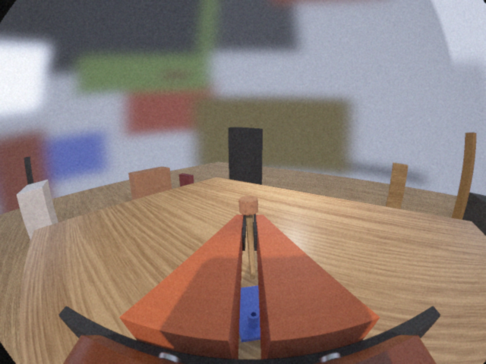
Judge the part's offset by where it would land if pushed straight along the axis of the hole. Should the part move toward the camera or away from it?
toward

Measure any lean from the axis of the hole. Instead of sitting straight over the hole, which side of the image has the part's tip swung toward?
Right

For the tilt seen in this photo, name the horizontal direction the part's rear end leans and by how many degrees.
Left, 3°

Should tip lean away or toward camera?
away

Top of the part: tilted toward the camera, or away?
Away
